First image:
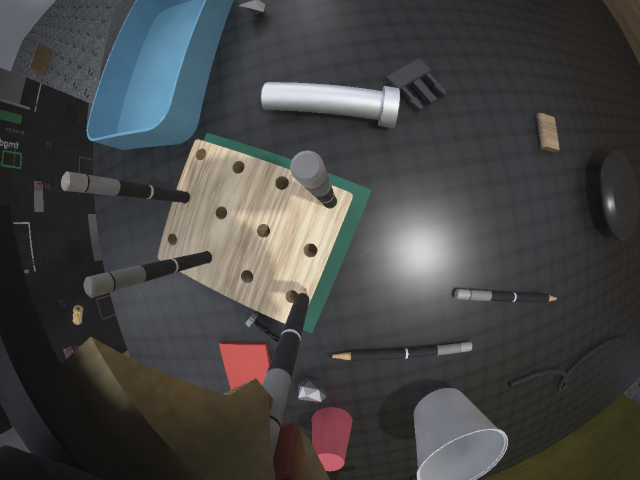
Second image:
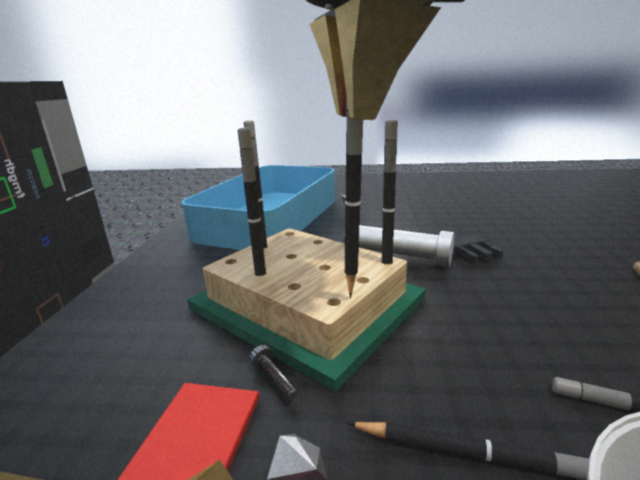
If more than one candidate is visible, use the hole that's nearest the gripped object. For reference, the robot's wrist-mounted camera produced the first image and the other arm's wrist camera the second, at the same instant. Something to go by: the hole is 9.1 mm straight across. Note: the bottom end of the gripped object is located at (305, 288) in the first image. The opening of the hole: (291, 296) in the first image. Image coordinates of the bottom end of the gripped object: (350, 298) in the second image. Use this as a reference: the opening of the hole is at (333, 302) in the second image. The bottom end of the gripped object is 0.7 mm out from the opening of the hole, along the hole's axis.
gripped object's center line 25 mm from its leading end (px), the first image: (301, 303)
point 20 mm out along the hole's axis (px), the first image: (285, 305)
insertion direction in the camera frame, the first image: [0.09, -0.06, 0.99]
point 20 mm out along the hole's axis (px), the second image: (333, 274)
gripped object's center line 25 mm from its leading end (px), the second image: (351, 264)
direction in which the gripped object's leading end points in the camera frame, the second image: [0.02, 0.88, 0.47]
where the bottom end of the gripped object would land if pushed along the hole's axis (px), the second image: (350, 298)
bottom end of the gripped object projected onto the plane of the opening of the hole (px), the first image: (305, 288)

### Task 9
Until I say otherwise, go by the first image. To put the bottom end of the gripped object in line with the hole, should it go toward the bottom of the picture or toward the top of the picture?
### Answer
down

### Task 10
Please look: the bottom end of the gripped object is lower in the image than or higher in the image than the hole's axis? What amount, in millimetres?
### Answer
5.9 mm higher

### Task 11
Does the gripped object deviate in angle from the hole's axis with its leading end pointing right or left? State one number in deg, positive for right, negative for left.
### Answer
-2.8

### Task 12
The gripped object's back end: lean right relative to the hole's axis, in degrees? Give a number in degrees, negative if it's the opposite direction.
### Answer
2.8

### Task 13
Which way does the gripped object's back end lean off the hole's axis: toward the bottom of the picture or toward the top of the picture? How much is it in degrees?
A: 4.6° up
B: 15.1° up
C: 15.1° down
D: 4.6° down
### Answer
D

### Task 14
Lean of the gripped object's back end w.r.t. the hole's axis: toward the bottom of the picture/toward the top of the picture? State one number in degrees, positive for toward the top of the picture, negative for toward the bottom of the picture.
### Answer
-4.6

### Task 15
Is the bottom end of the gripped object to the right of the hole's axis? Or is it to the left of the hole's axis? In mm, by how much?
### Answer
9.3 mm right
